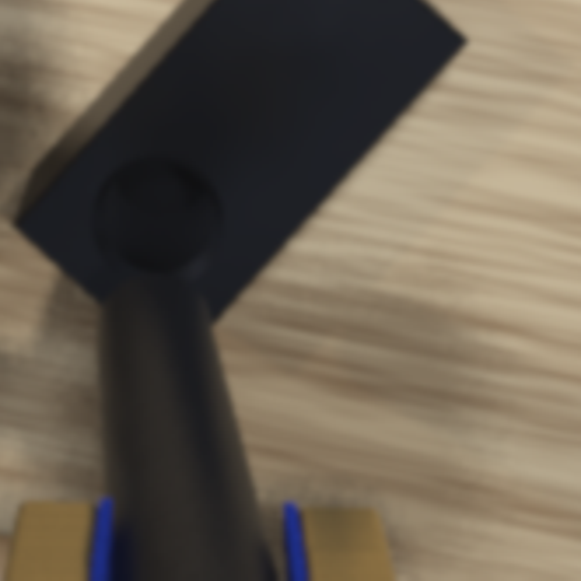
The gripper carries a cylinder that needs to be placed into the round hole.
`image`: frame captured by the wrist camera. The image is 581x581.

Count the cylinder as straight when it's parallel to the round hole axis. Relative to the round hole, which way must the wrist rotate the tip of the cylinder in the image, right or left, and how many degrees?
Right, 7.3 degrees

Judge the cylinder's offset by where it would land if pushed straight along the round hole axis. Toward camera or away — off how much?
9.5 mm away from the camera.

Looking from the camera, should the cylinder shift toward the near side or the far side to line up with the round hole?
Near side

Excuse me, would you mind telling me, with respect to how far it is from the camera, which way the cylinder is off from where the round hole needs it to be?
Too far from the camera
